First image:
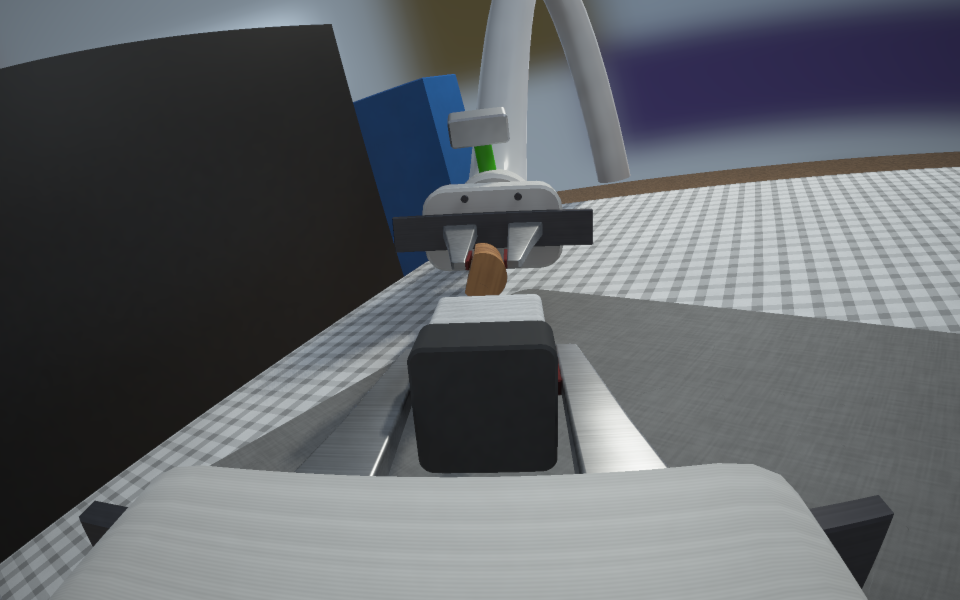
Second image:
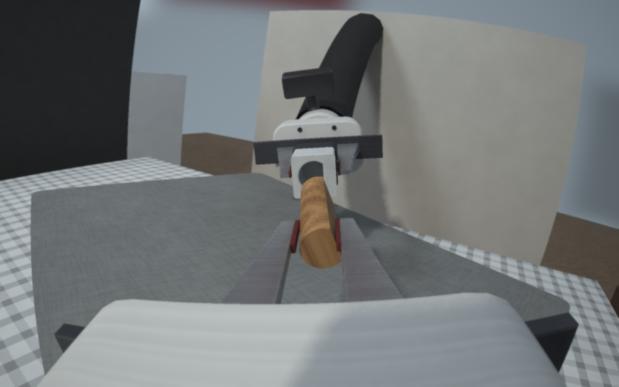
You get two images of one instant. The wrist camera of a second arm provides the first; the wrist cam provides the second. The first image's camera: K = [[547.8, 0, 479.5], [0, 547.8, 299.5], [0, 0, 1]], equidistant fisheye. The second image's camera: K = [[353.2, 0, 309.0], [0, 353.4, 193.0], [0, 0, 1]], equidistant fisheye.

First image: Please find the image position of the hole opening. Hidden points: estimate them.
(491, 344)
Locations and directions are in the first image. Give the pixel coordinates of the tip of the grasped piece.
(483, 277)
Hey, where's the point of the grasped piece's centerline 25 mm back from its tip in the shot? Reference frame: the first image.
(482, 269)
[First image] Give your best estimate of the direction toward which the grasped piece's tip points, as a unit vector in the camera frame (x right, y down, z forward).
[0.00, 0.18, -0.98]
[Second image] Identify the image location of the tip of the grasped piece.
(318, 193)
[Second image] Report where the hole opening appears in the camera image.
(314, 176)
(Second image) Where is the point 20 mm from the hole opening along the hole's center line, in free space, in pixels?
(312, 184)
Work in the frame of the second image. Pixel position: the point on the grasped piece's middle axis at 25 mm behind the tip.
(320, 214)
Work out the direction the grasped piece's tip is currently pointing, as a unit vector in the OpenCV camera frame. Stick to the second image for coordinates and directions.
[-0.02, -0.42, 0.91]
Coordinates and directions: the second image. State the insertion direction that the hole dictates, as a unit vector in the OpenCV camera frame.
[0.05, -0.31, 0.95]
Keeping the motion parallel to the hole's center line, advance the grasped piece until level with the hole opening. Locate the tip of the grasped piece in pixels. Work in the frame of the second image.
(320, 168)
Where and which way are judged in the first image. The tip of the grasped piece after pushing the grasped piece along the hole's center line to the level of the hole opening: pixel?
(473, 326)
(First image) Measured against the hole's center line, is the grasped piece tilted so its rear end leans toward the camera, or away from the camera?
Away
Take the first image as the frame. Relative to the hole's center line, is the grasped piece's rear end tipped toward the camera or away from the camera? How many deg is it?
Away, 8°
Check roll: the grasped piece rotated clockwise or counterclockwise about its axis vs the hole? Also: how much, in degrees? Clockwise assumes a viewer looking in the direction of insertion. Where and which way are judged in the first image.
Counterclockwise, 17°
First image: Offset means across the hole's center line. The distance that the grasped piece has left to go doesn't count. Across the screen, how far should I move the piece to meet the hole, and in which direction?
6.2 mm to the right
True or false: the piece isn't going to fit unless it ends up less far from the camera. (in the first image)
False
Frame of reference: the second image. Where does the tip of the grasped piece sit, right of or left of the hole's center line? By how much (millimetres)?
Right, 4.8 mm
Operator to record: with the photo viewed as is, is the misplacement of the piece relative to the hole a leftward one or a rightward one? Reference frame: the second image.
Rightward
